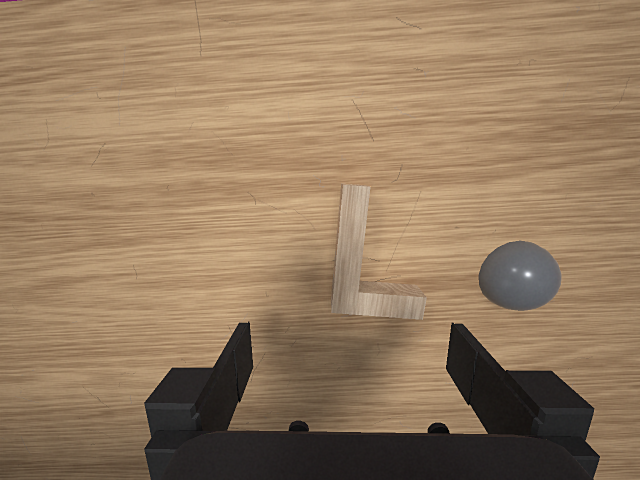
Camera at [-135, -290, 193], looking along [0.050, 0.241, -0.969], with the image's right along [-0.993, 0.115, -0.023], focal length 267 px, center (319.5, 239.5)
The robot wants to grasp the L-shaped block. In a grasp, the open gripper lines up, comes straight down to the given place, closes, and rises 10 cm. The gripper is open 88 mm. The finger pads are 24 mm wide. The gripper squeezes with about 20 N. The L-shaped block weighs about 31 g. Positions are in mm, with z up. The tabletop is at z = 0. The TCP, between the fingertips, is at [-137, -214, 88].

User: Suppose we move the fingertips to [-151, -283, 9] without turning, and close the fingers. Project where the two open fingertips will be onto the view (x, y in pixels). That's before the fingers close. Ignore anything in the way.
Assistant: [287, 180] and [418, 179]

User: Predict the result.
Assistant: It's held firmly, and lifts cleanly.

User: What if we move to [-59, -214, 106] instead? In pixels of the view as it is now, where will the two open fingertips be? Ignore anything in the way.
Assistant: [50, 389] and [268, 392]

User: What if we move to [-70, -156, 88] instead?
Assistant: [145, 453] and [314, 456]

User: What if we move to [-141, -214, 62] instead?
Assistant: [272, 314] and [435, 315]

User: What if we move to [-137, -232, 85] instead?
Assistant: [246, 305] and [445, 305]
